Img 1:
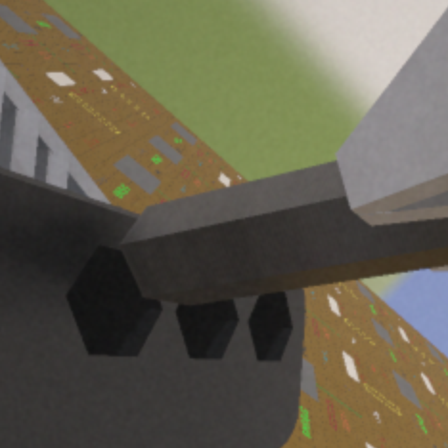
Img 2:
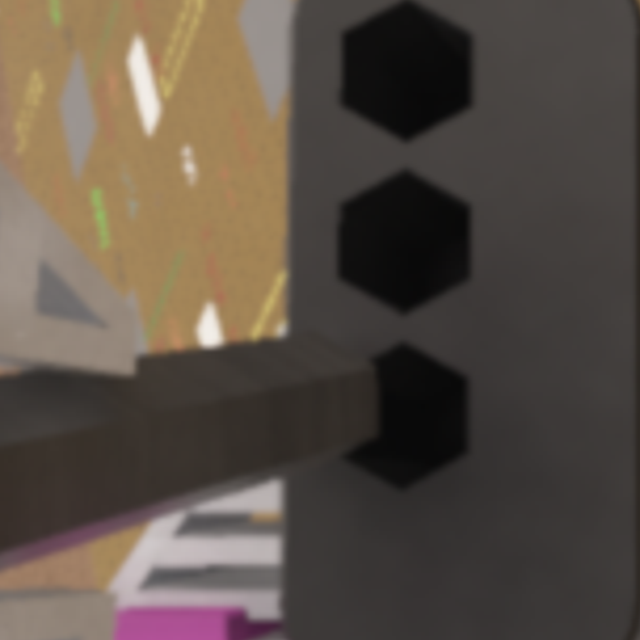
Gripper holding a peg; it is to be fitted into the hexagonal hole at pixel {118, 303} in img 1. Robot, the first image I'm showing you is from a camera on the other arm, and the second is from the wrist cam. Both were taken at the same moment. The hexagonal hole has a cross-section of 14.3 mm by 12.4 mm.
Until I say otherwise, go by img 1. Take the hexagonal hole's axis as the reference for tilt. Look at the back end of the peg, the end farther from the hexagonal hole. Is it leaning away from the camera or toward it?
Toward it
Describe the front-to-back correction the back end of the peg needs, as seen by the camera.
Leaning away from the camera
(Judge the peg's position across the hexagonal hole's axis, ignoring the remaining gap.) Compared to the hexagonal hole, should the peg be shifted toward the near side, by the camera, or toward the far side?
Toward the near side, 2.0 mm.
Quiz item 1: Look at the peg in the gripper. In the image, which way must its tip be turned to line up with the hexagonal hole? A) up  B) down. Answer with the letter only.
A
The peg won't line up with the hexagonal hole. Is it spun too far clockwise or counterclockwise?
It's spun 2.8° too far clockwise.
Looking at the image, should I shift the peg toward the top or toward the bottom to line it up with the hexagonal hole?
Shift it toward the bottom of the image.
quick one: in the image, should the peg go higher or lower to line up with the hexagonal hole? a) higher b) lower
b
